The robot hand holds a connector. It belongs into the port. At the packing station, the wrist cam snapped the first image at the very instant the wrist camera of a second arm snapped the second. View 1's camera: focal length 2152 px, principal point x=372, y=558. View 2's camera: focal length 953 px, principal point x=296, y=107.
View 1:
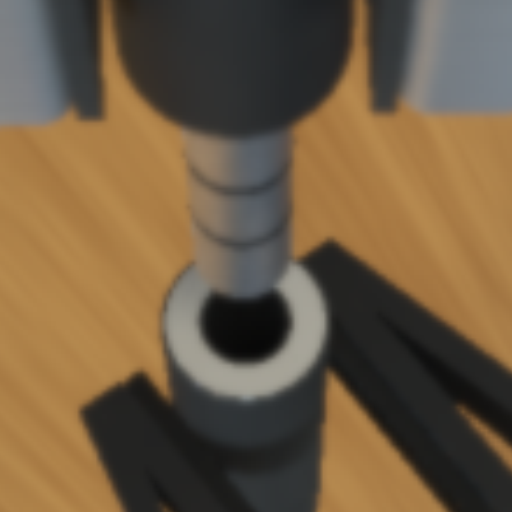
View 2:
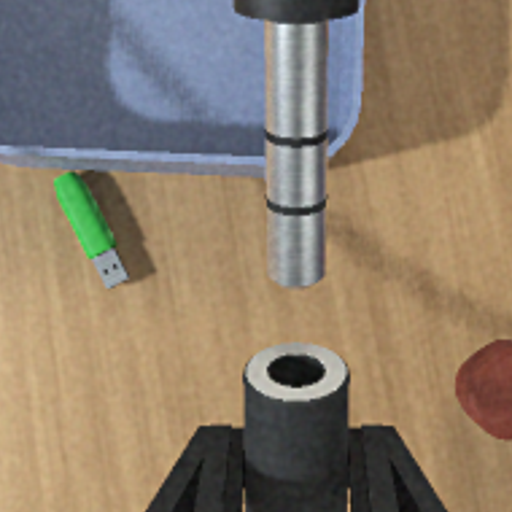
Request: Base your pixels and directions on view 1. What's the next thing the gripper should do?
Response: It's lined up and straight, so guide it straight in.
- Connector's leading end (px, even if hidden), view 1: x=243, y=257
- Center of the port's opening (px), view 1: x=245, y=321
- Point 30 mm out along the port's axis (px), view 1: x=238, y=129
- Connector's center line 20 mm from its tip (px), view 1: x=237, y=117
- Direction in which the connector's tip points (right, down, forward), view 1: [-0.04, 0.26, 0.97]
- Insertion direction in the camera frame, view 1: [-0.04, 0.26, 0.97]
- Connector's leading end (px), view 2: x=296, y=279
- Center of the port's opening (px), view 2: x=296, y=370
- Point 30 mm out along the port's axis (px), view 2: x=296, y=117
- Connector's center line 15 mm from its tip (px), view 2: x=296, y=150
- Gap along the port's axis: 11 mm
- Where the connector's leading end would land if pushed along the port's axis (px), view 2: x=296, y=370
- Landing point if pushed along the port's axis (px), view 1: x=245, y=321
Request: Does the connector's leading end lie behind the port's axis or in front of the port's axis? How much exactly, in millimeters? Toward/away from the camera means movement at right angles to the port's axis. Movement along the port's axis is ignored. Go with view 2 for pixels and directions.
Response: 0 mm
